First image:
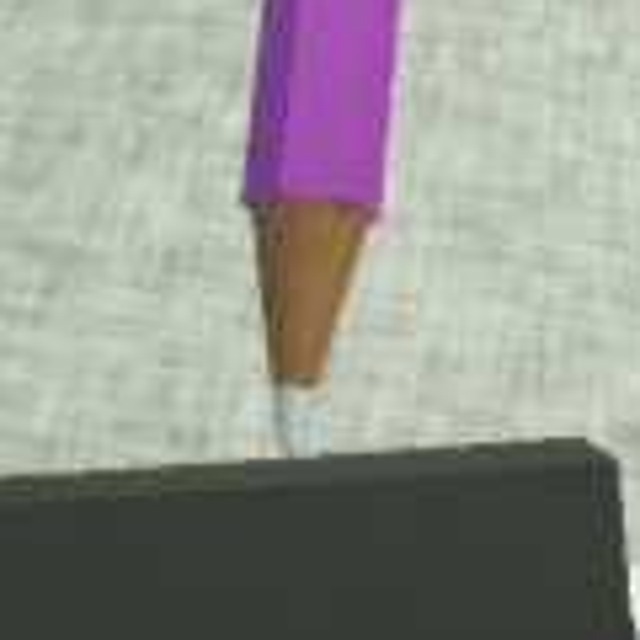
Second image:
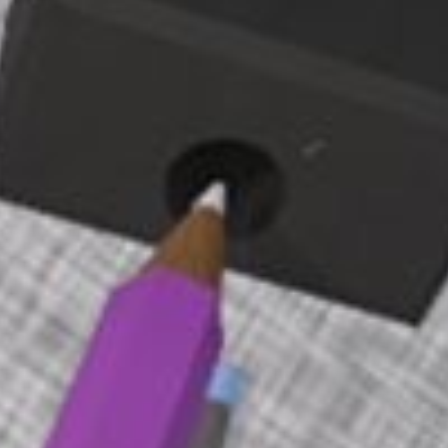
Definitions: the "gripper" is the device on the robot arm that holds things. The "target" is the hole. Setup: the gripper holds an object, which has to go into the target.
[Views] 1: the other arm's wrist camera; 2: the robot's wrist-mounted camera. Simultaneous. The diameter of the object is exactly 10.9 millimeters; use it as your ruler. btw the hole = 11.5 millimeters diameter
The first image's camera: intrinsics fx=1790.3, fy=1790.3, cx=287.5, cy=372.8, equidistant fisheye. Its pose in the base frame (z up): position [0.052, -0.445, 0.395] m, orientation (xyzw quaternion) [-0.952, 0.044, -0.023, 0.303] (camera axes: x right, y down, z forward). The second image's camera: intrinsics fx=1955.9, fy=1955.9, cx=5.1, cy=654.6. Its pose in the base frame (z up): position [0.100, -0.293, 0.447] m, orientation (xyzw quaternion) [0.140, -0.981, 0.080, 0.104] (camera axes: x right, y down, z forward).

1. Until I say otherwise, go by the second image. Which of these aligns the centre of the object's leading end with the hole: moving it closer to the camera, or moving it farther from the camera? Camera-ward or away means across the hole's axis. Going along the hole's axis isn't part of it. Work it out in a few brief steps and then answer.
The second image: leading end at (218, 188), hole at (224, 190)
The first image: leading end at (286, 451), hole at (276, 467)
Let g be the gap along the axis, d the offset away from the second image's camera, and s the offset to the right in the second image
s ≈ -0.5 mm
In the second image it looks -0.2 mm out along the axis: 0.6 g + 0.8 d = -0.2
In the first image it looks 1.1 mm out along the axis: 1.0 g - 0.04 d + 0.02 s = 1.1
Solving: g = 1.1 mm, d = -1.1 mm
Answer: farther

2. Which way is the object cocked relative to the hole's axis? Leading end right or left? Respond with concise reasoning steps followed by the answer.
Leading end at (218, 188)
30 mm back along its center line: (133, 403)
If it were straight, that would be at (203, 411)
The difference has a component of 69.9 px left
At about 12.15 px/mm, that's 69.9 / 12.15 = 5.8 mm
Its tail end leans asin(5.8 / 30) = 11° that way, so its leading end points right
Answer: right
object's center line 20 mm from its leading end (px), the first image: (312, 195)
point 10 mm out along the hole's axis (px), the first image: (266, 335)
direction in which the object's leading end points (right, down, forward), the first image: [-0.10, 0.98, -0.18]
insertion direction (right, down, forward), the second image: [0.11, -0.76, 0.64]
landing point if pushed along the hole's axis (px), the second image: (219, 181)
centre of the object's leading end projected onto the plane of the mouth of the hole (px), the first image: (287, 465)

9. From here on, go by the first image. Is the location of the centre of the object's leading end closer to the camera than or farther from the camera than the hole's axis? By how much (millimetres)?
0.7 mm closer
